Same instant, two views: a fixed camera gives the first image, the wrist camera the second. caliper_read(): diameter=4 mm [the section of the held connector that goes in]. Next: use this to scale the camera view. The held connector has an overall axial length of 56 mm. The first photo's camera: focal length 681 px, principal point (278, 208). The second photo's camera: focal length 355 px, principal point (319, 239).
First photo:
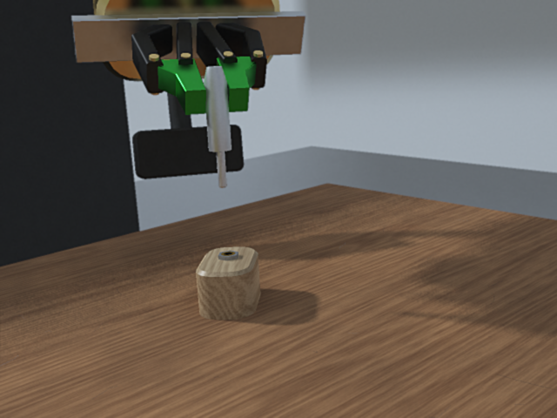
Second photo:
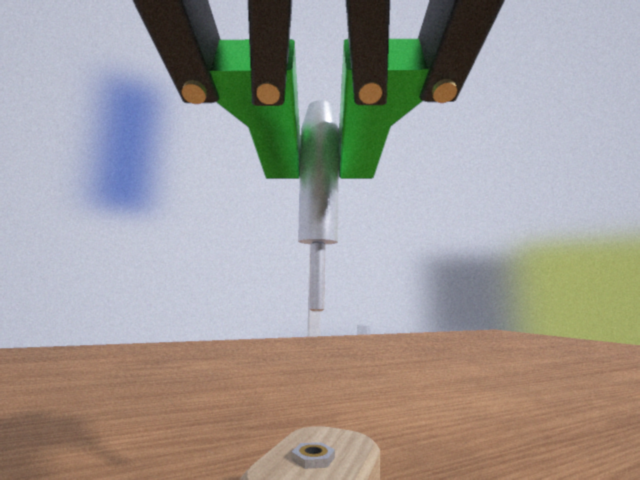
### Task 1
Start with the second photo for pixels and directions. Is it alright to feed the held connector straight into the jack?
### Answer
Yes. It's lined up and straight, so push it straight in.
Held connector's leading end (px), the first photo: (222, 187)
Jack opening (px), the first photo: (228, 253)
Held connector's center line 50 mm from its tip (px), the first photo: (215, 80)
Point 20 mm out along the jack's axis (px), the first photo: (225, 214)
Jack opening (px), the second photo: (313, 450)
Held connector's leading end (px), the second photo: (316, 311)
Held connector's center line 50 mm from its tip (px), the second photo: (320, 128)
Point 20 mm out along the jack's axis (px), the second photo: (315, 364)
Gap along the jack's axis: 33 mm
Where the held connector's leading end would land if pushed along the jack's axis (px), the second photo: (314, 450)
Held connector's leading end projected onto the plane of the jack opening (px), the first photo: (227, 253)
